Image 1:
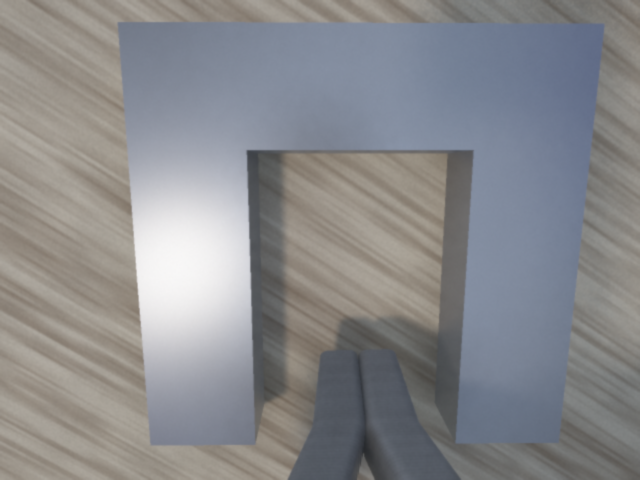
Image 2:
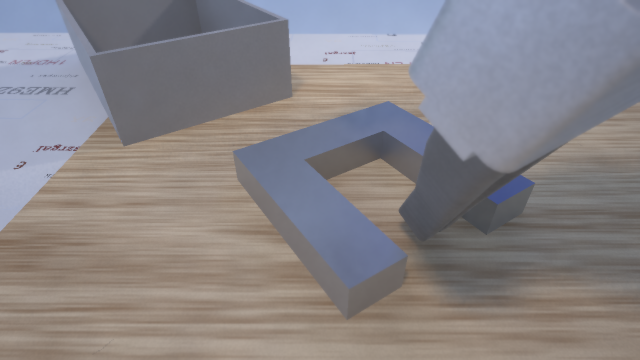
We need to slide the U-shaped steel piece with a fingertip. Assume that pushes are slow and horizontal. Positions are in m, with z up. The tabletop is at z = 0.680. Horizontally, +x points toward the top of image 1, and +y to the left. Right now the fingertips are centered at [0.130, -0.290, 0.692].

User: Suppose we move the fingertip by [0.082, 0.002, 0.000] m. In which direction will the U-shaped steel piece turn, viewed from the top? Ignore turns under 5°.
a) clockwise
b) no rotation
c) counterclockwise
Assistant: b
